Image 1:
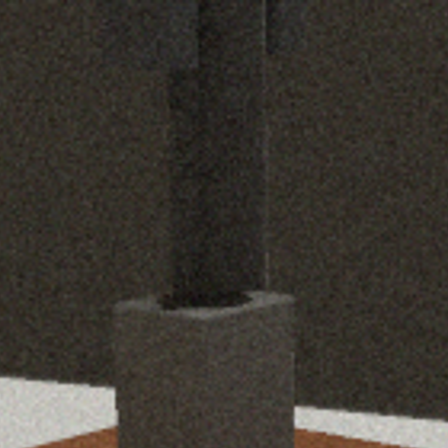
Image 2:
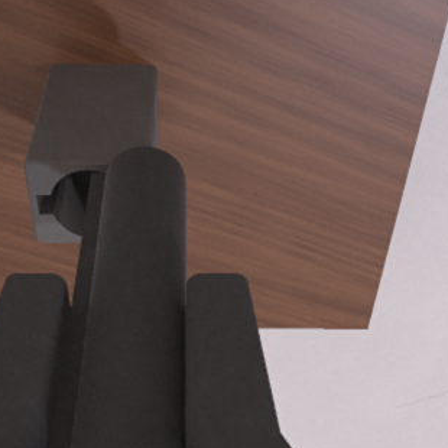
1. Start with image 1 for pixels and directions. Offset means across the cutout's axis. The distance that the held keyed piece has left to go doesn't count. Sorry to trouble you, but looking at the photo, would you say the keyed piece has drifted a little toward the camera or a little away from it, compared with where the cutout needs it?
away

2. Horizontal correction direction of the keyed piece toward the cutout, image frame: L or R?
L

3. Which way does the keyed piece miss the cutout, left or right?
right
